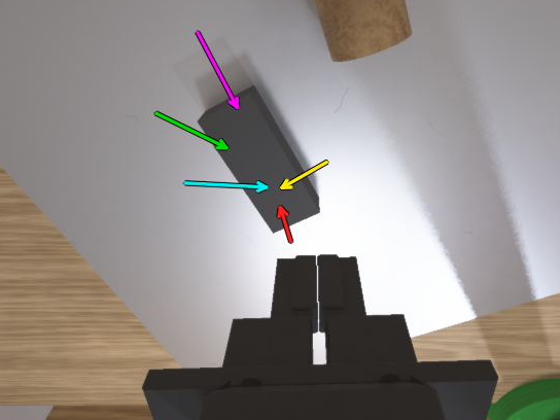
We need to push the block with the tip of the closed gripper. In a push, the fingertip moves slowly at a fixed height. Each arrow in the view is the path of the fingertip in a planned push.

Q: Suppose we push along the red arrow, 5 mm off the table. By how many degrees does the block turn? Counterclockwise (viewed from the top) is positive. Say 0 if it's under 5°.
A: 0
